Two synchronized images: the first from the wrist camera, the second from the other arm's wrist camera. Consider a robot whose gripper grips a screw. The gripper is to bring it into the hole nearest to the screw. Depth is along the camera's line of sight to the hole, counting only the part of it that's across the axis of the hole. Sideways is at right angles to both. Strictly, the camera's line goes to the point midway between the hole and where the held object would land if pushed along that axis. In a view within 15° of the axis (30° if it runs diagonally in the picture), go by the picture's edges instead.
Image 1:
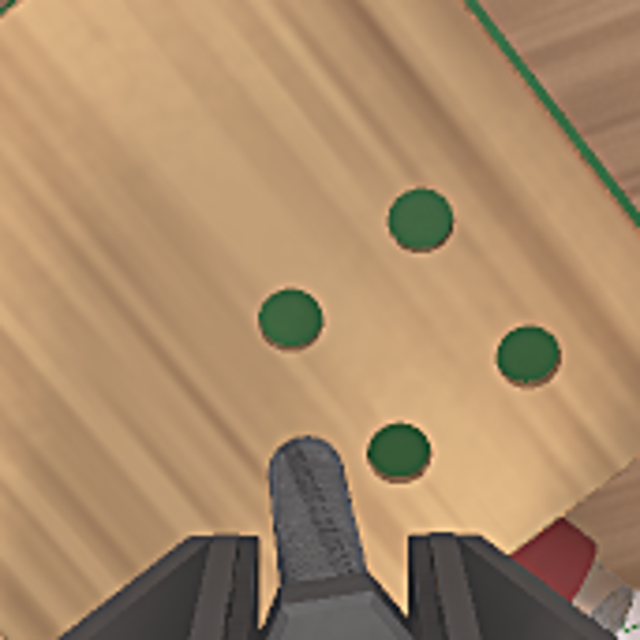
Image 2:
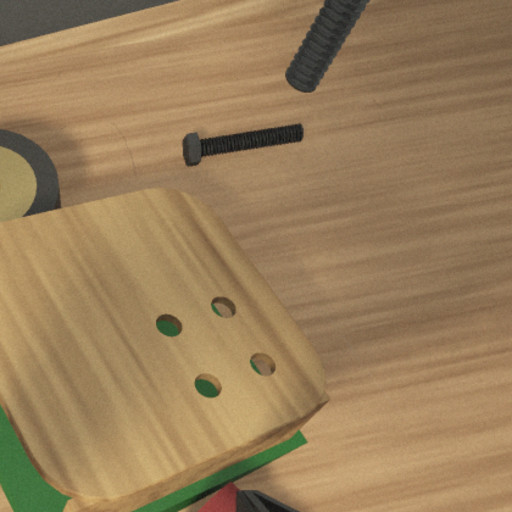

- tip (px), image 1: (305, 471)
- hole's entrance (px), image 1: (290, 320)
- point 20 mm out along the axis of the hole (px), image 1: (287, 366)
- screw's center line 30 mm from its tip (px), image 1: (328, 610)
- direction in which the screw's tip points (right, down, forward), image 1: [-0.06, -0.24, 0.97]
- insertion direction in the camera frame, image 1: [0.00, -0.24, 0.97]
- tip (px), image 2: (299, 81)
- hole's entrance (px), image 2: (169, 325)
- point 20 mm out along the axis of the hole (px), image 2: (195, 272)
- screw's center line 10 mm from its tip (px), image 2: (334, 22)
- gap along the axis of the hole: 64.9 mm
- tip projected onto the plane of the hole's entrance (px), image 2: (178, 318)
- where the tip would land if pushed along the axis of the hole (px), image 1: (311, 293)
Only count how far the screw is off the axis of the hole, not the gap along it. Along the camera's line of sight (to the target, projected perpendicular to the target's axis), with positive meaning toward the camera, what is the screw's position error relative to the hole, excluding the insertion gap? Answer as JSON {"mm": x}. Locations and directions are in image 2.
{"mm": -3.5}
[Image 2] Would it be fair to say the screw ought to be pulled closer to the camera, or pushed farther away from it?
pulled
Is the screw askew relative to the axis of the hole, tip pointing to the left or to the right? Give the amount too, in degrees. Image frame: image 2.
left, 3 deg
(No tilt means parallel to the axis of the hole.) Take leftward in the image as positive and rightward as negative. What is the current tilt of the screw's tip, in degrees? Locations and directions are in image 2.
3°
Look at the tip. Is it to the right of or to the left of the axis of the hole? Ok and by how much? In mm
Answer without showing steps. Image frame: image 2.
right, 1.4 mm
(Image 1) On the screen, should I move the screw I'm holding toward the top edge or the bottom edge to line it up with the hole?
bottom
